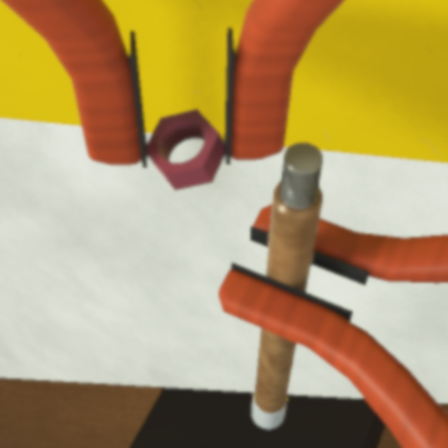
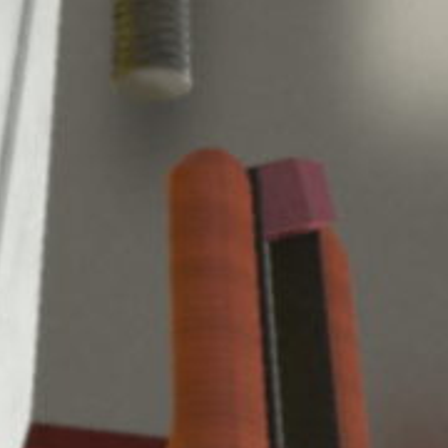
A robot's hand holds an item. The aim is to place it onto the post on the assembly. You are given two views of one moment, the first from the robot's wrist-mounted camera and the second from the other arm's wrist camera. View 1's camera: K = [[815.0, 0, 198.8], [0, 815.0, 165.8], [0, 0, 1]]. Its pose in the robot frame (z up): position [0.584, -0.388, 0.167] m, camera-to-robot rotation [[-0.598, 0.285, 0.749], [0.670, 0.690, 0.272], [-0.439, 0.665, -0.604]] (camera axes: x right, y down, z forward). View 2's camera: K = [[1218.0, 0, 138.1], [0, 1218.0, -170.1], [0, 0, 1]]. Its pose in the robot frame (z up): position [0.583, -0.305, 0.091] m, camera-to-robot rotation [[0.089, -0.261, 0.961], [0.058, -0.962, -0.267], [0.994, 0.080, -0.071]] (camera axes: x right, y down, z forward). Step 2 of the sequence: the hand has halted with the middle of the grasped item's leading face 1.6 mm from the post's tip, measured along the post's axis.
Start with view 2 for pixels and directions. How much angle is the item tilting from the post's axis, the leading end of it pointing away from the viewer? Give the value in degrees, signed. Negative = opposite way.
-12.0

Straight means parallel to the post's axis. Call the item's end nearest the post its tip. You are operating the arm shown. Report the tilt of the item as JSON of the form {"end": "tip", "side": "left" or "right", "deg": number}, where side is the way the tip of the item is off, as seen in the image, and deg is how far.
{"end": "tip", "side": "left", "deg": 11.3}

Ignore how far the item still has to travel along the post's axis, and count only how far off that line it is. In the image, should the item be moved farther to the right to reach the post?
No

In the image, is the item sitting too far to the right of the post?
Yes

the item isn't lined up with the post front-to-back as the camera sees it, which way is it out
back, away from the camera
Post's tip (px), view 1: (303, 156)
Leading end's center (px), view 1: (191, 159)
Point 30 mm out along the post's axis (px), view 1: (324, 4)
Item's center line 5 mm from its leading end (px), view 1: (181, 141)
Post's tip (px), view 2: (152, 87)
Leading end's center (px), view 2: (255, 172)
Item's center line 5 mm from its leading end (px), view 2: (270, 235)
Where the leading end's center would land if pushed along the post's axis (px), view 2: (254, 154)
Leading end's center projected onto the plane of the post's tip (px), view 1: (191, 165)

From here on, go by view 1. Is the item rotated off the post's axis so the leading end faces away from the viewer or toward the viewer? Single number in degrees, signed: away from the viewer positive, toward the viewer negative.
6.9

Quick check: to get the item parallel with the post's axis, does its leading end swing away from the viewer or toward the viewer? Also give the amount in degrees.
Toward, 6.9°

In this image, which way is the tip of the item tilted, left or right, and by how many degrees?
Right, 14.9 degrees

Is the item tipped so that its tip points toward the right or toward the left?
Its tip points toward the right.
